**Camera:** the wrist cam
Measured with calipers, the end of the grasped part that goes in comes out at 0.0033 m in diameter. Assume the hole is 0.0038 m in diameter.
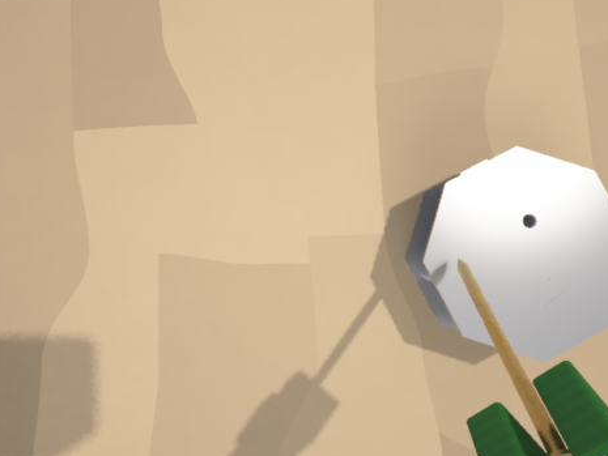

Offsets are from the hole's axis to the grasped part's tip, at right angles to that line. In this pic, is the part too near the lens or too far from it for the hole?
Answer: Too near
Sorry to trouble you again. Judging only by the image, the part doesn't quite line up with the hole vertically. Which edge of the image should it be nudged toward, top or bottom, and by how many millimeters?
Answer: Top, 11.0 mm
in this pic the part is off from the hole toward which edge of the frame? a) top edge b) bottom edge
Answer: b
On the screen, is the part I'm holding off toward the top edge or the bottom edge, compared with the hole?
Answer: bottom
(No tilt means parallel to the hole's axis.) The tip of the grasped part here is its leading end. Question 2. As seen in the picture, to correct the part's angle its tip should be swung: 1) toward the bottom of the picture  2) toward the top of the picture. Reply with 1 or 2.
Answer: 1
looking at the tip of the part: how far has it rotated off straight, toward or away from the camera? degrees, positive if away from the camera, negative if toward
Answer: +4.7°
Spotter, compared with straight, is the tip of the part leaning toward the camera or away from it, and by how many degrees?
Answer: Away from the camera, 4.7°
